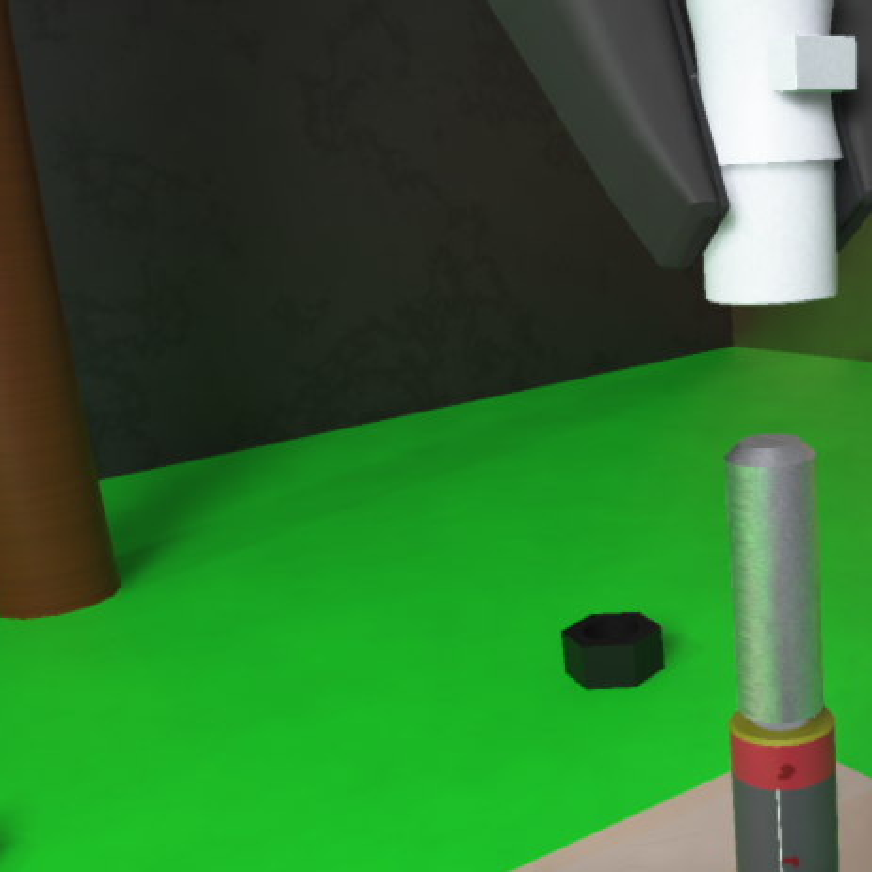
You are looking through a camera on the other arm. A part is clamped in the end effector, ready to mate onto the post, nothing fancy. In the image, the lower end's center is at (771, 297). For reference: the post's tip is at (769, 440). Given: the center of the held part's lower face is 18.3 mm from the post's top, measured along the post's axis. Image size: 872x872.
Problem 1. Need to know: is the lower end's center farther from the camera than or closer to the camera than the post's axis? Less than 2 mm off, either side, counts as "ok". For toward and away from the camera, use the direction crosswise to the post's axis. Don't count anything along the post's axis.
ok
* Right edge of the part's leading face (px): (837, 294)
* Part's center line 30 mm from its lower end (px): (761, 40)
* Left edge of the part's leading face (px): (706, 300)
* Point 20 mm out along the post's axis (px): (762, 285)
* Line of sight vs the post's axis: 76 deg
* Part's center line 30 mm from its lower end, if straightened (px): (761, 40)
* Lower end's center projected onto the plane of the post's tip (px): (777, 438)
